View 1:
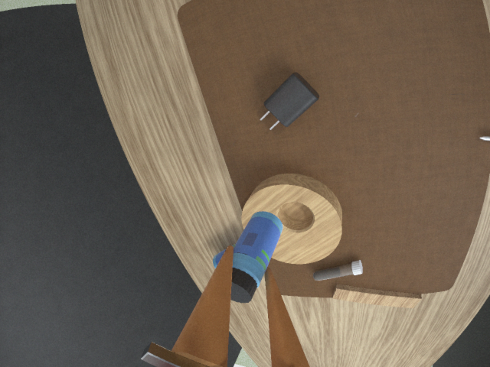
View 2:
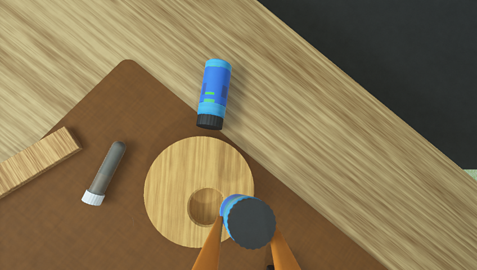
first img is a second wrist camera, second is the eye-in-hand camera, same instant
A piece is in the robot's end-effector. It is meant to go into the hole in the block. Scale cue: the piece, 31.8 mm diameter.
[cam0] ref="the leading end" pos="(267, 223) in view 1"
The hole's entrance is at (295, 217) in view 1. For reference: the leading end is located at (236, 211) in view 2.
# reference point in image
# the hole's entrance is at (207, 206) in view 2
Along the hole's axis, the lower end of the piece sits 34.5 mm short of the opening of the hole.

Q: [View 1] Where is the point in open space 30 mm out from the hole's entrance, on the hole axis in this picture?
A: (289, 236)
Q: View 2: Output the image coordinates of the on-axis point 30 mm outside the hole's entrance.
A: (207, 211)
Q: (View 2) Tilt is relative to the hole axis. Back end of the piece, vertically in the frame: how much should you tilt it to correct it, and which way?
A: 4°, down
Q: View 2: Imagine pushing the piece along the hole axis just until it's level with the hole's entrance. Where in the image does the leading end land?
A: (232, 205)
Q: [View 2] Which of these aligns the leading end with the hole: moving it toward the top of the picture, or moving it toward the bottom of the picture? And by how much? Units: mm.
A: 0.2 mm down
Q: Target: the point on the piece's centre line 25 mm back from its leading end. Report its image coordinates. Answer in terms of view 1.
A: (258, 241)
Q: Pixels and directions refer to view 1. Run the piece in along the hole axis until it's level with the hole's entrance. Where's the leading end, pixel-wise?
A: (276, 202)
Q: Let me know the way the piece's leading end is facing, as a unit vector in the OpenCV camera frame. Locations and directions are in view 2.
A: [-0.14, 0.21, 0.97]
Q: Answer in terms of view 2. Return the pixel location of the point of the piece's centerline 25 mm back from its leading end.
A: (240, 214)
